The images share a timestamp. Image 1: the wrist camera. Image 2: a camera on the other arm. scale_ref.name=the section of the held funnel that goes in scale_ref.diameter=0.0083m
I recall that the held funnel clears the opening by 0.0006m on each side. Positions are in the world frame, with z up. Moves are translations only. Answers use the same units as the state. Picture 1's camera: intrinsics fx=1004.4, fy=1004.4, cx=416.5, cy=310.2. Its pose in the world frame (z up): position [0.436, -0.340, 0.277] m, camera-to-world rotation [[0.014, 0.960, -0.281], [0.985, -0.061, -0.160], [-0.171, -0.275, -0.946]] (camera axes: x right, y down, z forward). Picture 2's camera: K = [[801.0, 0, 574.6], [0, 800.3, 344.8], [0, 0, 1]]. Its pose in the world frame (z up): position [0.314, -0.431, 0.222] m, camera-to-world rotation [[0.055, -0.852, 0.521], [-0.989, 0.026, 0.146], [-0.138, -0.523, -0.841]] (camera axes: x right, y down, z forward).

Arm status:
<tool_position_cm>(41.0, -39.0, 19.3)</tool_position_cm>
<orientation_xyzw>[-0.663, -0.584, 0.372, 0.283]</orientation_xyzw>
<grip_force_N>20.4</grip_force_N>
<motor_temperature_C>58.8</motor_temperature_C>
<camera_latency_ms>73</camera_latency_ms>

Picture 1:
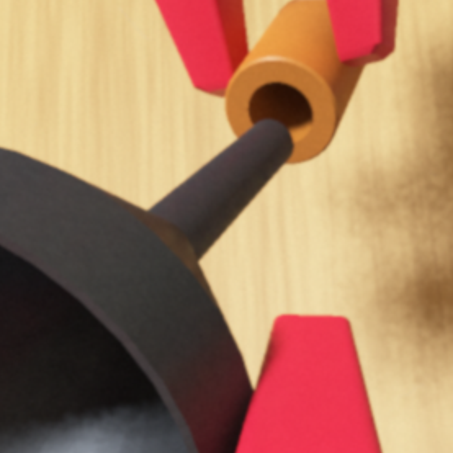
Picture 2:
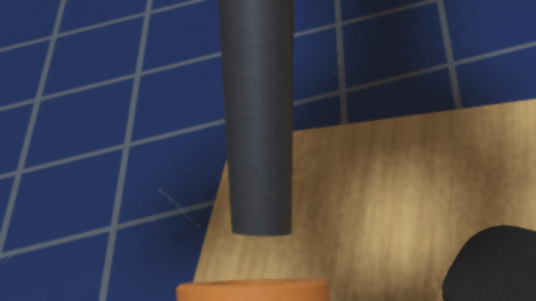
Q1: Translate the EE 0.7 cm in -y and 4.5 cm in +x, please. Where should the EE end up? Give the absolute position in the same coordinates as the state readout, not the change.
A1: (45.5, -39.7, 19.3)
